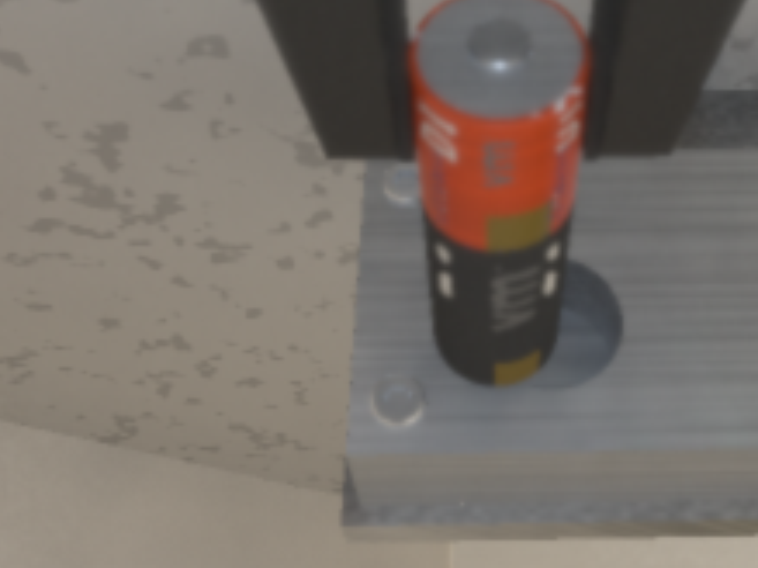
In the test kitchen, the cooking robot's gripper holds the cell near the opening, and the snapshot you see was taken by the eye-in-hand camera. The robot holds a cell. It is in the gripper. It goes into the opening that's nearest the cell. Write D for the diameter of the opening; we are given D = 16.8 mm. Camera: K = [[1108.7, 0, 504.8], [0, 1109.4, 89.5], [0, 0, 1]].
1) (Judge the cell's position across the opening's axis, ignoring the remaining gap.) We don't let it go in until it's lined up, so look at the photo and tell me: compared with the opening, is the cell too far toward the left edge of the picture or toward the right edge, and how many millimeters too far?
Toward the left edge, 6.3 mm
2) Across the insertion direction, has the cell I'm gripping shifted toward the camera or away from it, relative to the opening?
It has shifted toward the camera.
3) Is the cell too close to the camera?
Yes.
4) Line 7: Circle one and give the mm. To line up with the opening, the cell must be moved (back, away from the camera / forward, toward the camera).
Back, away from the camera, 2.1 mm
